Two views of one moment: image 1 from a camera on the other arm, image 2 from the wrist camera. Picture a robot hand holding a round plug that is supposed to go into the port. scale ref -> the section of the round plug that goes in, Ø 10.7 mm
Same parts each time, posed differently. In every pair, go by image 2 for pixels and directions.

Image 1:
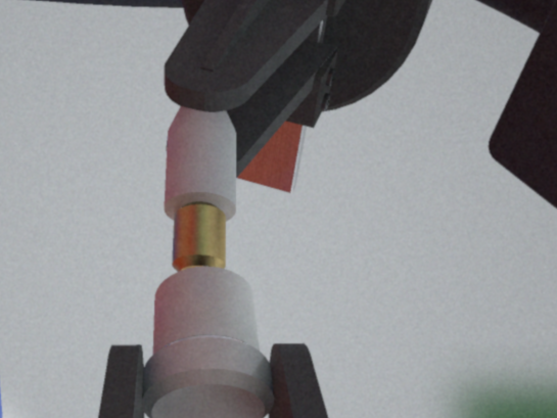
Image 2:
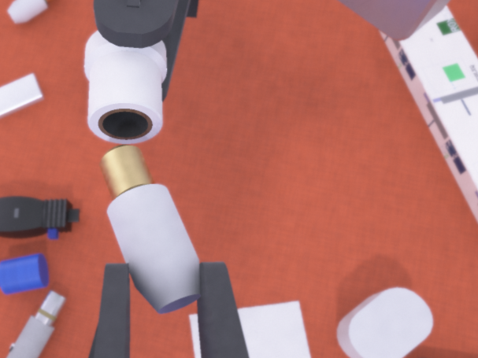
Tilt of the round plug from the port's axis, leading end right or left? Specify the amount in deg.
20° left
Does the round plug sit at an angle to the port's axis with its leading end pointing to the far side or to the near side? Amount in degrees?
3° to the far side
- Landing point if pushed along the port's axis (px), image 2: [118, 126]

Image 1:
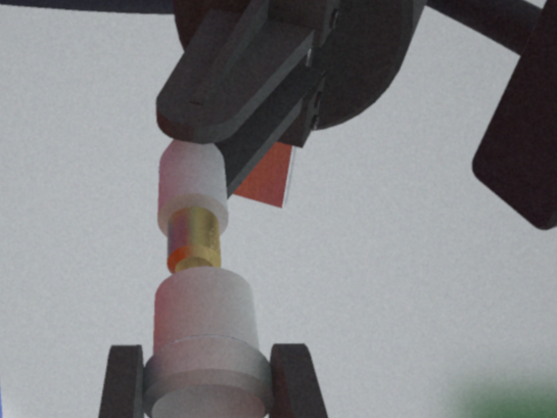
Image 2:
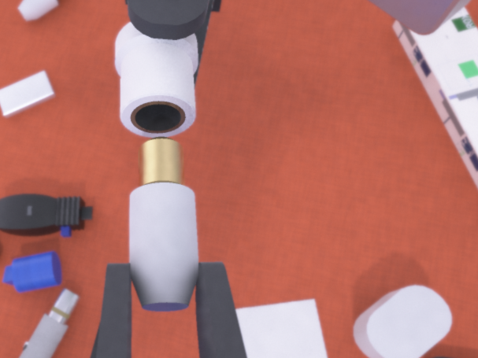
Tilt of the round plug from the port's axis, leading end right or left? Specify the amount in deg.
0°
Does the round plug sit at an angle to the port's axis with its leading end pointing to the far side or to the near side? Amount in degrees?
0°
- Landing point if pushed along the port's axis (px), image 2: [160, 122]

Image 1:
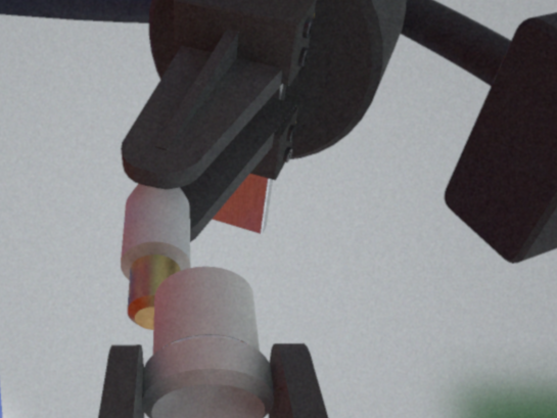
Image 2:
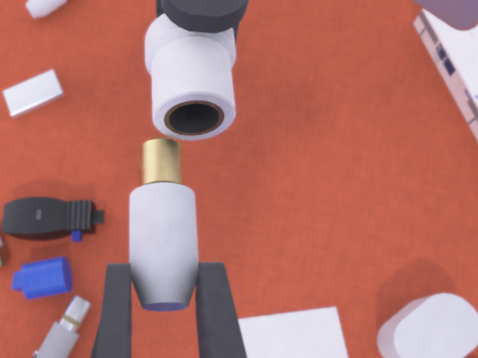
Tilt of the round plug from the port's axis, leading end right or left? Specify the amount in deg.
0°
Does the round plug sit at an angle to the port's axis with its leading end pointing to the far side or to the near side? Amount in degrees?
0°
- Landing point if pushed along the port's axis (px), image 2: [160, 142]

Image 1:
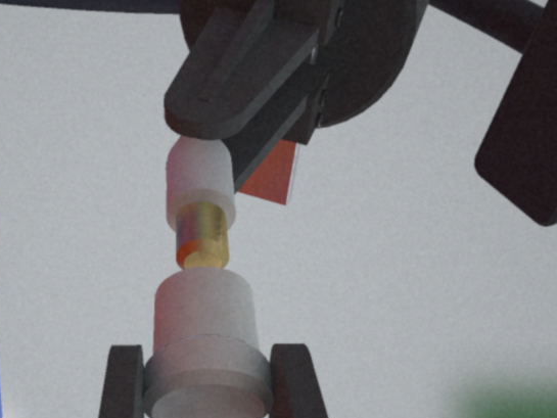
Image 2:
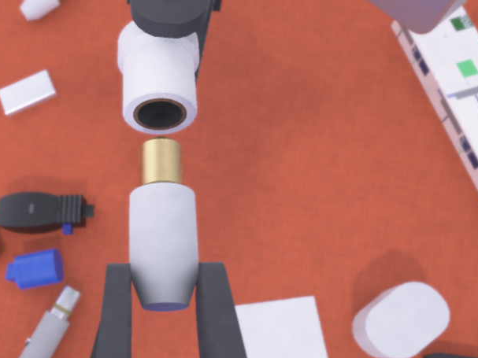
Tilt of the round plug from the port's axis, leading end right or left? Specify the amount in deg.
0°
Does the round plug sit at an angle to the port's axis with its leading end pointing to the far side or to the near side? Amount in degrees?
0°
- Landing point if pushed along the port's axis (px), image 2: [159, 114]
